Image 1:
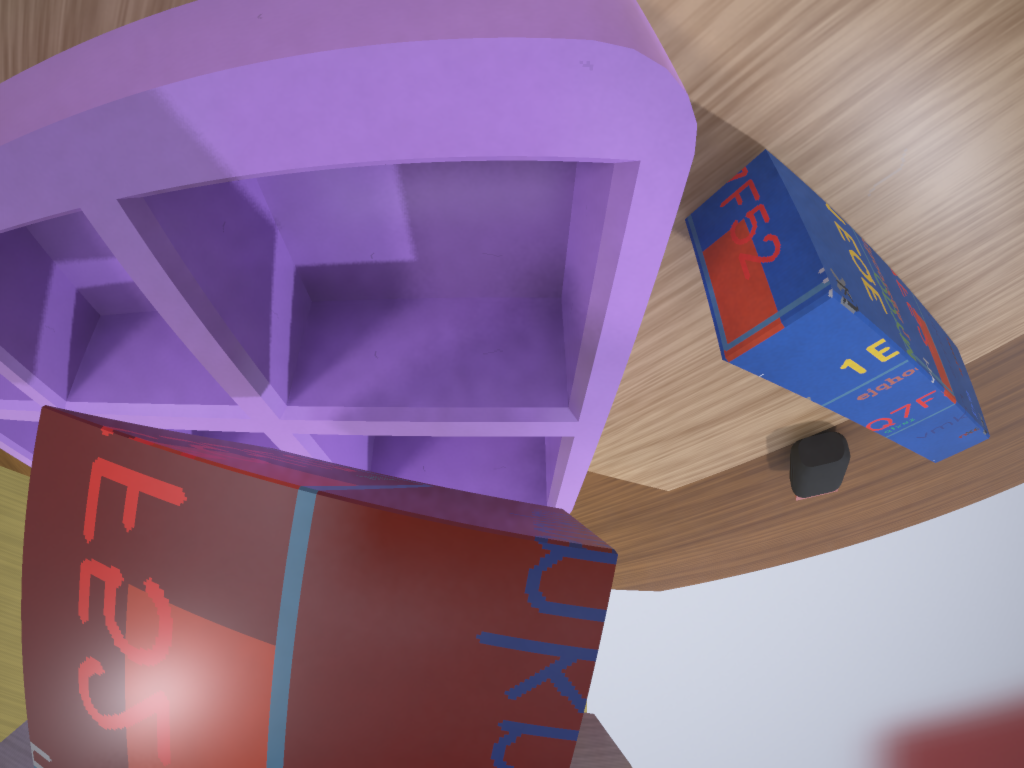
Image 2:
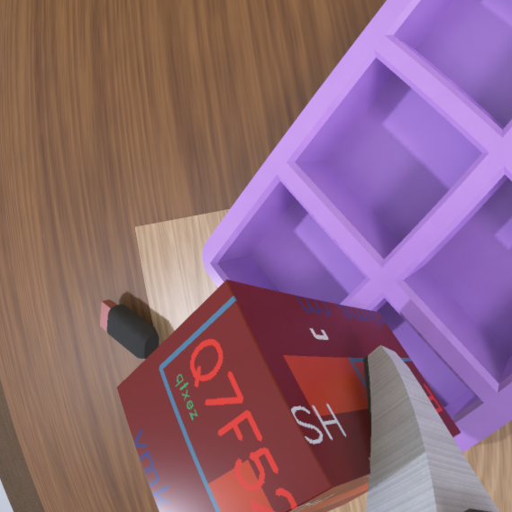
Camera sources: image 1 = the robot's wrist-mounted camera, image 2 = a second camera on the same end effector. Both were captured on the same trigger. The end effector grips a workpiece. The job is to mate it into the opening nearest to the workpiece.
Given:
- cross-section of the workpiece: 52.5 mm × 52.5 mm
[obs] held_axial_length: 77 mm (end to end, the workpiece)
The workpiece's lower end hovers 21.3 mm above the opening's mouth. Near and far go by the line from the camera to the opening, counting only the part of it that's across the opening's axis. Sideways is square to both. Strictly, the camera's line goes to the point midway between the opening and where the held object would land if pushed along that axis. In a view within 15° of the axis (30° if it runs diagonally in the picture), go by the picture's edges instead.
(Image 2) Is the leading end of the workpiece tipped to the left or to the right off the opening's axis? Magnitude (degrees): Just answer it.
17° right
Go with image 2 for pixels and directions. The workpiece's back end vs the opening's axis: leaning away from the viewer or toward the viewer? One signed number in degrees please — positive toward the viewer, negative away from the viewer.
13
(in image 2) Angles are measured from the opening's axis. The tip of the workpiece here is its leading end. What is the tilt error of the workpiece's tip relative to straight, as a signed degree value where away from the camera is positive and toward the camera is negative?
+13°
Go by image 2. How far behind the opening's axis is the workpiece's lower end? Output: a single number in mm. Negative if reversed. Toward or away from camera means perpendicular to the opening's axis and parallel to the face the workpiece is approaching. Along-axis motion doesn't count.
-1.4
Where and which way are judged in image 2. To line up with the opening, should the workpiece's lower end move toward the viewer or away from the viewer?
Away
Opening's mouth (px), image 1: (391, 332)
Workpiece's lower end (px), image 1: (360, 478)
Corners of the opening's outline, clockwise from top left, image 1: (135, 208), (617, 175), (568, 417), (285, 415)
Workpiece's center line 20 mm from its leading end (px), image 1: (334, 634)
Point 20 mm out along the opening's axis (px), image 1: (373, 469)
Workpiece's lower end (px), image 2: (362, 411)
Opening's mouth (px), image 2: (382, 389)
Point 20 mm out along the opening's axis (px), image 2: (360, 411)
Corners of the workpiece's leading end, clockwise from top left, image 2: (282, 390), (379, 311), (461, 432), (345, 504)
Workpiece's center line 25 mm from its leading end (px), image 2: (323, 418)
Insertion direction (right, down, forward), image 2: [0.52, -0.01, 0.86]
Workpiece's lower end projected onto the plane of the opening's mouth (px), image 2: (385, 388)
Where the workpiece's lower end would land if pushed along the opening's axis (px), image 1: (380, 330)
